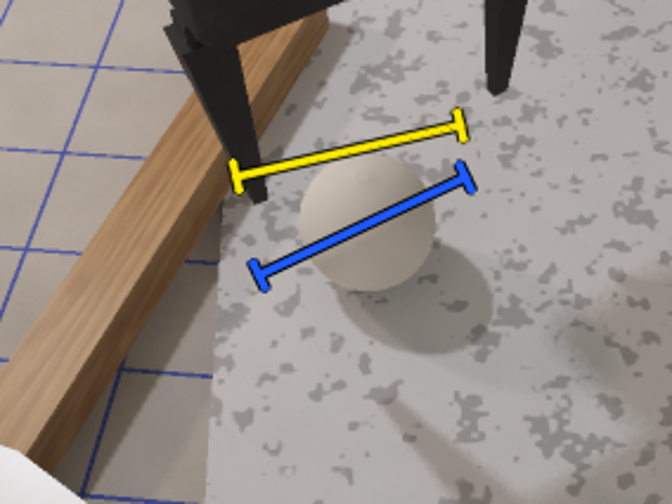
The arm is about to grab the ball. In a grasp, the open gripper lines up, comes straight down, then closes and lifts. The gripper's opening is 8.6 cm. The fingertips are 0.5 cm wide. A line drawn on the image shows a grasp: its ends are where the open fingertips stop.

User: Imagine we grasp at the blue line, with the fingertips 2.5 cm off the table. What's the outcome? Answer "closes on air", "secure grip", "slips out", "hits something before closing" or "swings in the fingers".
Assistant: secure grip
